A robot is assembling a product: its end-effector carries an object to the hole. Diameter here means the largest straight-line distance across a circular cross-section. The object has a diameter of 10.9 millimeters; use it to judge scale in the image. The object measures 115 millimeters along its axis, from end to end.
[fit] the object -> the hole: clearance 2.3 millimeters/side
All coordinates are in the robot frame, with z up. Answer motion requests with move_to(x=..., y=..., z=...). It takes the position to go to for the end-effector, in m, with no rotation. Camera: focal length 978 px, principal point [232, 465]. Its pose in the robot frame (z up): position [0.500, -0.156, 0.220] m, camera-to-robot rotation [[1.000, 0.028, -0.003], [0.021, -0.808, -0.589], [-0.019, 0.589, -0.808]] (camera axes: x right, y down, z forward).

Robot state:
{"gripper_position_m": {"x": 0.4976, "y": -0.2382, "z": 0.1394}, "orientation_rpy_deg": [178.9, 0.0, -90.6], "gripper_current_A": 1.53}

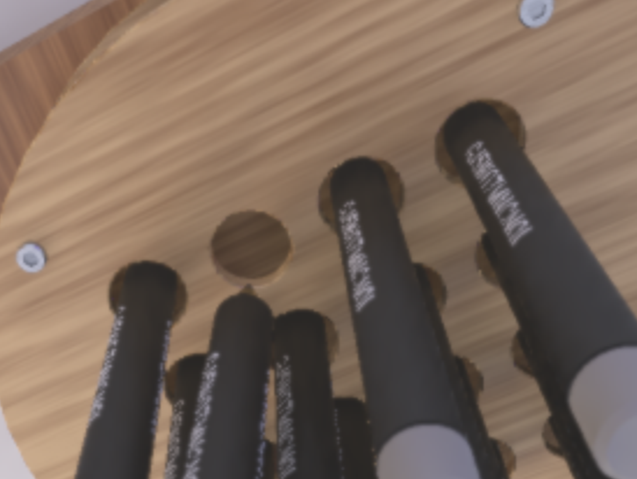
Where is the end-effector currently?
{"x": 0.4976, "y": -0.2382, "z": 0.1394}
